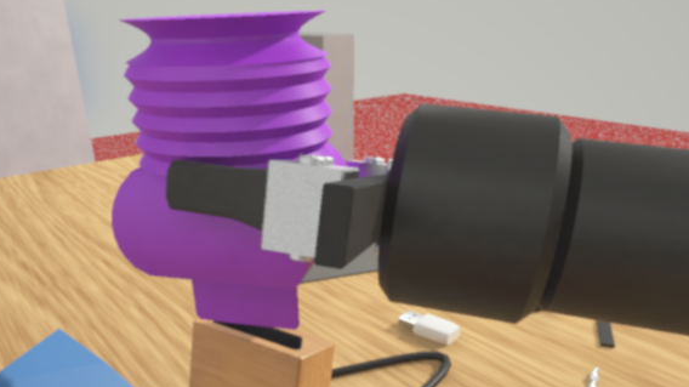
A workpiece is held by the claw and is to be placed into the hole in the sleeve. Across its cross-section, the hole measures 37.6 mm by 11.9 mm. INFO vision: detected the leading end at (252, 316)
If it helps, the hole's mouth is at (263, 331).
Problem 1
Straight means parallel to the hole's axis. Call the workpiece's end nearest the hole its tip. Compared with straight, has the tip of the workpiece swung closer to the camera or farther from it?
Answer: farther

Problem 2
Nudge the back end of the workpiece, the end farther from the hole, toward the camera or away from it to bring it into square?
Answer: Away from it

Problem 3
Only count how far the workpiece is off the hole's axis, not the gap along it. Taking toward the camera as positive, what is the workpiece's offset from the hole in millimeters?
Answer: 12.3 mm

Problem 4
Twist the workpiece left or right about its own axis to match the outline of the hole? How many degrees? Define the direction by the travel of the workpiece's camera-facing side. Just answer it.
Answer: 18 degrees left

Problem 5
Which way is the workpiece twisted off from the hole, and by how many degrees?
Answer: Counterclockwise, 18°
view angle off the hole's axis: 71 degrees
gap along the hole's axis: 9.1 mm
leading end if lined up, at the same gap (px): (265, 307)
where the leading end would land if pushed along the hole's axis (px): (249, 341)
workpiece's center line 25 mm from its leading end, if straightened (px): (258, 244)
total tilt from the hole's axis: 15 degrees
